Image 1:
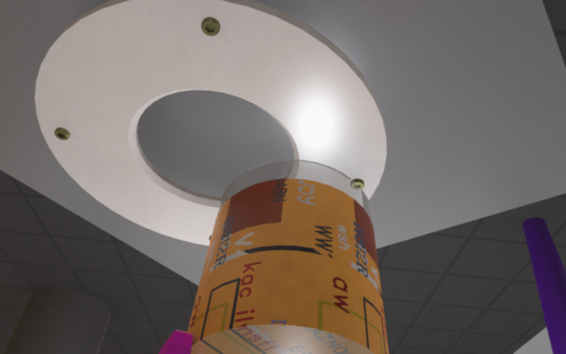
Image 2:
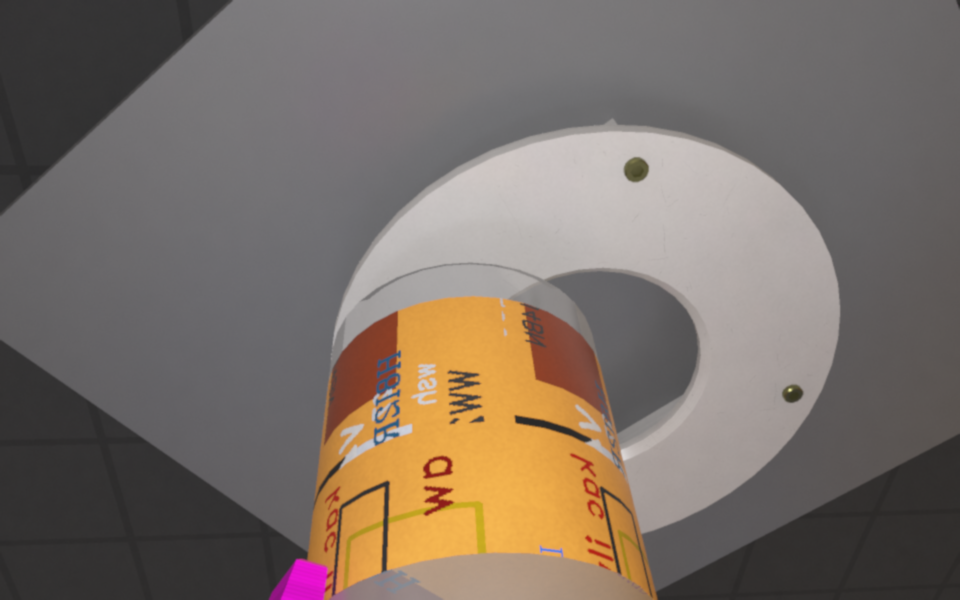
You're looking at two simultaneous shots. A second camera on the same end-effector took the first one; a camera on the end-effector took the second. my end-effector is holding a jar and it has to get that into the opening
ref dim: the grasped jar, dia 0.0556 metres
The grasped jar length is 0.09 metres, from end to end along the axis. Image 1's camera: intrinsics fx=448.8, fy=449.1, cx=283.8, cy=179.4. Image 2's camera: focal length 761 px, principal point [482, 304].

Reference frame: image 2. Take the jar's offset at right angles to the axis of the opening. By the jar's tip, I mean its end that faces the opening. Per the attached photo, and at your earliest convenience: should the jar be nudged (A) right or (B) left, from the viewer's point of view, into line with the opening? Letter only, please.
A

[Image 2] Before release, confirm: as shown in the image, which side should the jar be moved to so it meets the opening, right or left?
Right

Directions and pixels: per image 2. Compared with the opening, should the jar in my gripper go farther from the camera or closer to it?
It should go farther from the camera.

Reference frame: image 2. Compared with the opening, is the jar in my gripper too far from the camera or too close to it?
It's too close to the camera.

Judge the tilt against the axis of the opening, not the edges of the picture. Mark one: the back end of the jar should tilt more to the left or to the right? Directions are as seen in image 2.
right

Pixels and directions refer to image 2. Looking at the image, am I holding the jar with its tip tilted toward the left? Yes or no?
No

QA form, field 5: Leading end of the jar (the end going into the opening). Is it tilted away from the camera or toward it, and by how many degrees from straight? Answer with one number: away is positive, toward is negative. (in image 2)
-9.0°

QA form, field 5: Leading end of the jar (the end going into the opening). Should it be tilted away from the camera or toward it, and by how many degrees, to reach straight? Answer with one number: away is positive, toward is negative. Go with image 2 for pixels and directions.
9.0°
